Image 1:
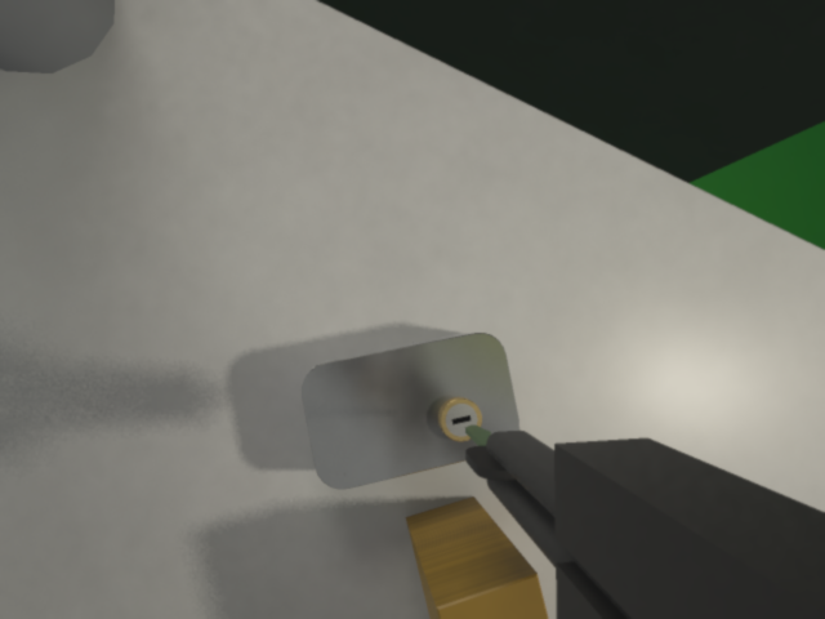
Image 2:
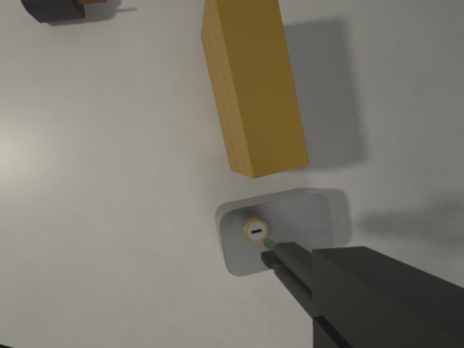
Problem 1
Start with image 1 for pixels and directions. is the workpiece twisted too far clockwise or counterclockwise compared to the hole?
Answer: clockwise
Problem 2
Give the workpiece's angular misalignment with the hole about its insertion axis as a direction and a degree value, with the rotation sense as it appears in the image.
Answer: clockwise 10 deg
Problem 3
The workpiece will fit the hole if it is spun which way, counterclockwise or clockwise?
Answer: counterclockwise
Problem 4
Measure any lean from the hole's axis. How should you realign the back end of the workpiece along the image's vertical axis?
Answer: Tilt it up
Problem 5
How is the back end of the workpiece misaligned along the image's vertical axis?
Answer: Tilted down
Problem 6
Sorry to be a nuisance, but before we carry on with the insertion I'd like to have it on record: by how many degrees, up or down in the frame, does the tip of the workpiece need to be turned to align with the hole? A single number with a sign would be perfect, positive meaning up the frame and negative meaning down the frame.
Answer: -4°
